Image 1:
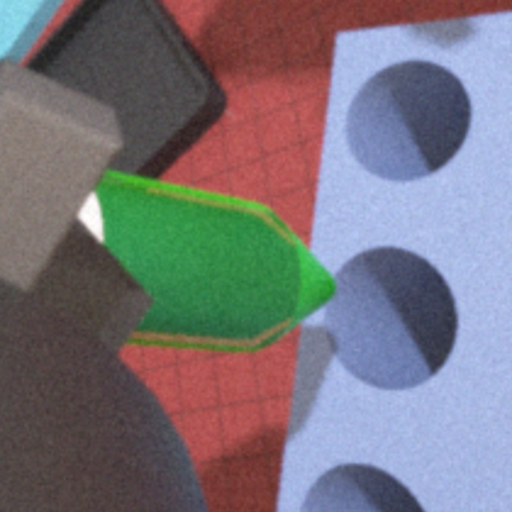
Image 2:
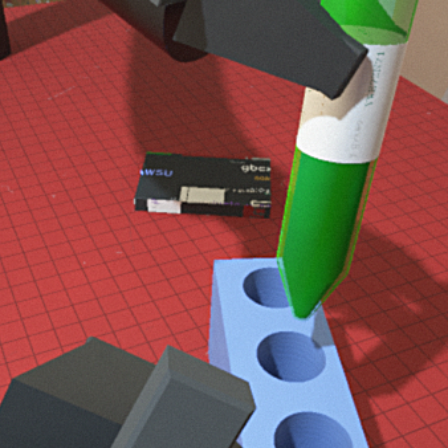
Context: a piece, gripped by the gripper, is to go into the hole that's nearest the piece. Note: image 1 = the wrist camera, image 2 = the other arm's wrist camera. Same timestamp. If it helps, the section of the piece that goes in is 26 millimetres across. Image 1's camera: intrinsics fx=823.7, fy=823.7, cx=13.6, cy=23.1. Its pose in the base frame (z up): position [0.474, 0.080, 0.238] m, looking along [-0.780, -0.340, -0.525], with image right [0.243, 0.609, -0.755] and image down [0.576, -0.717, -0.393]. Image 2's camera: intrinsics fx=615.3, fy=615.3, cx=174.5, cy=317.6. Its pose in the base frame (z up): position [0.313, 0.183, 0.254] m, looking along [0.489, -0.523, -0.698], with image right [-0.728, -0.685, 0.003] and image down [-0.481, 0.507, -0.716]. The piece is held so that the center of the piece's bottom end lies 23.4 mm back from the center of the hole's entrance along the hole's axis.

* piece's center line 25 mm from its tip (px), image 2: (313, 260)
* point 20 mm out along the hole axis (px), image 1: (333, 294)

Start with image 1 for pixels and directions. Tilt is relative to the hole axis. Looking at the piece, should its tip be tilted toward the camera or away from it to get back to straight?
away

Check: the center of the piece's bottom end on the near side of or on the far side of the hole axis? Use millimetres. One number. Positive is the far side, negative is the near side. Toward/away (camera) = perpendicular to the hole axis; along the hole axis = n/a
0.7
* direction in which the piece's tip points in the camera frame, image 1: [0.82, 0.25, 0.52]
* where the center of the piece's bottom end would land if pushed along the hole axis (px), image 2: (292, 357)
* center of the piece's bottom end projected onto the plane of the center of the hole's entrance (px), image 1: (384, 311)
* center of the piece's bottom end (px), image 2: (301, 316)
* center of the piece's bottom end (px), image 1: (321, 285)
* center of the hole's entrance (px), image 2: (291, 355)
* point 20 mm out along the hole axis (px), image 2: (298, 321)
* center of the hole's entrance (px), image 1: (386, 315)
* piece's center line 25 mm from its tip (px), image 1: (233, 273)
